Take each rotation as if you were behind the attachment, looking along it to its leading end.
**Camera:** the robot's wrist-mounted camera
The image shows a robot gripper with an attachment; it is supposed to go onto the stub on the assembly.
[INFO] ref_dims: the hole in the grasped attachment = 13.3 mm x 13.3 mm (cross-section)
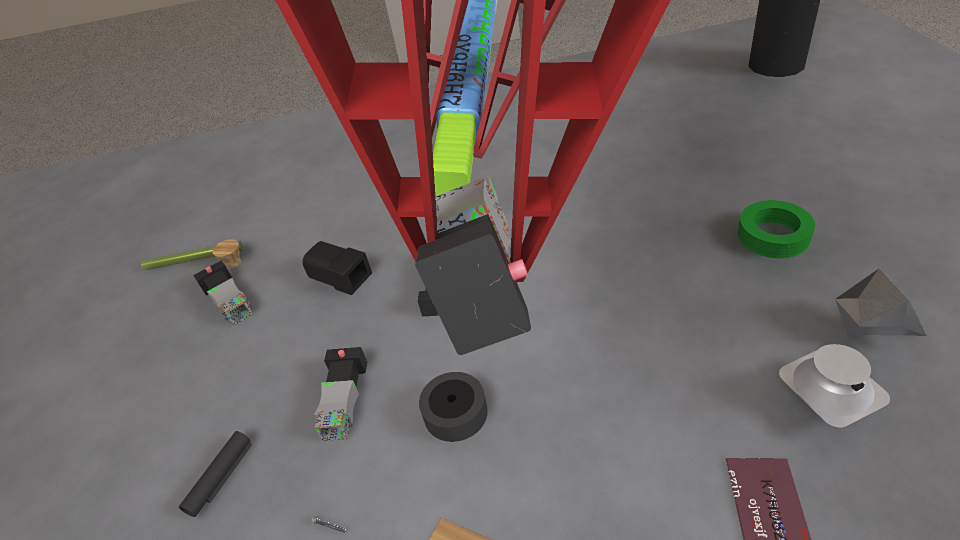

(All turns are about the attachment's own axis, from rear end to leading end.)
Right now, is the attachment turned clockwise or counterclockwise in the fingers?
Counterclockwise
